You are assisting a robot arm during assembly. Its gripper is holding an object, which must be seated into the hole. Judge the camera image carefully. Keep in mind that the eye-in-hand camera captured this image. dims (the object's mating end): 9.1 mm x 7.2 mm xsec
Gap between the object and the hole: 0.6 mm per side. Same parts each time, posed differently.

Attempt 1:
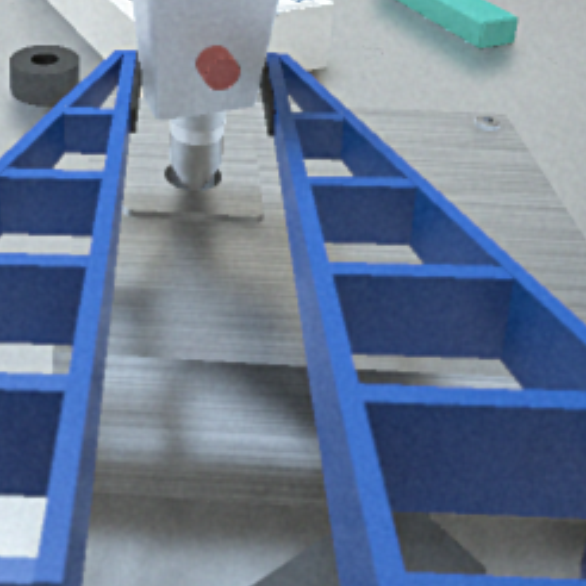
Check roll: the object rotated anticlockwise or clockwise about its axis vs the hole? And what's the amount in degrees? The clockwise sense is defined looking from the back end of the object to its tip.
20° anticlockwise

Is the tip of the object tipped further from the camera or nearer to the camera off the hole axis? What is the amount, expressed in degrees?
5° further

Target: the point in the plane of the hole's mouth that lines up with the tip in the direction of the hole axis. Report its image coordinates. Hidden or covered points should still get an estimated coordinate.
(193, 185)

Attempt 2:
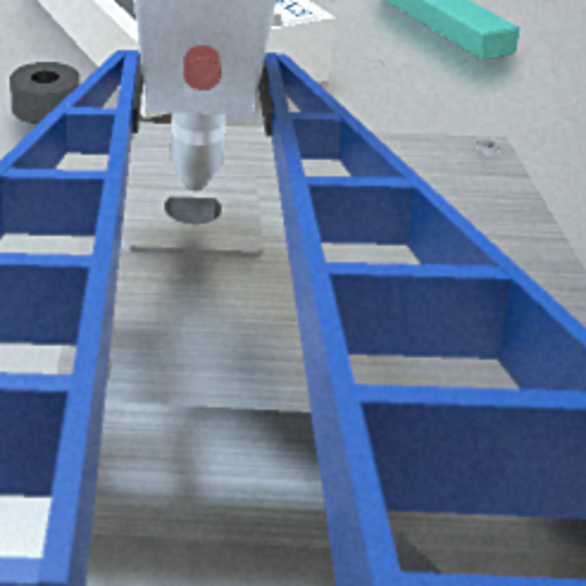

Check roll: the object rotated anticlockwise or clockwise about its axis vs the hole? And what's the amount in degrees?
0°

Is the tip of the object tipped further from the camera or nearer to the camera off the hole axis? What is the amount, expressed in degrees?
4° further

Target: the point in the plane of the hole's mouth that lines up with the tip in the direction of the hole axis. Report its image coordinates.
(194, 211)

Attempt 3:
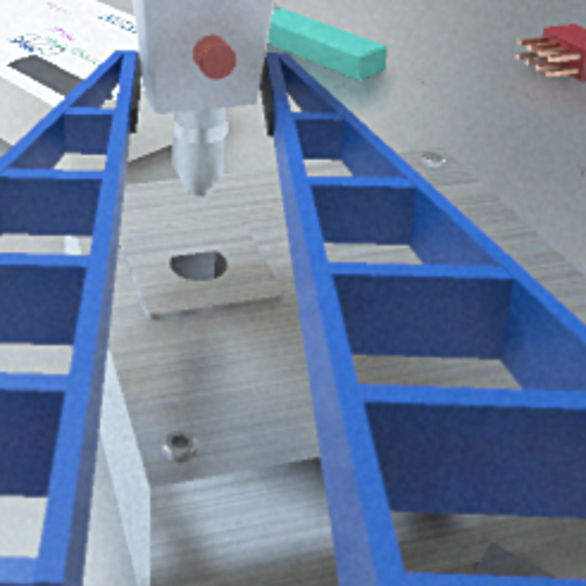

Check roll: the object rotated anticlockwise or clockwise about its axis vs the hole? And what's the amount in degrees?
0°

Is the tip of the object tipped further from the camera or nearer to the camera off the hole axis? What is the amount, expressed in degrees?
0°

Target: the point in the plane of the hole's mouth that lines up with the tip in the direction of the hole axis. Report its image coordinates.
(197, 261)

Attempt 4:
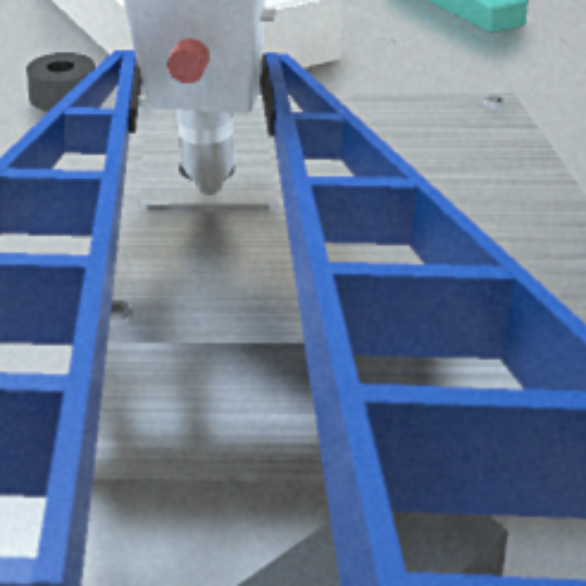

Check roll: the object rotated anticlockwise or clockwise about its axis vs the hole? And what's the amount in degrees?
14° clockwise

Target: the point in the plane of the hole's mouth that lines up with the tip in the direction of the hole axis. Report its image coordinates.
(210, 196)
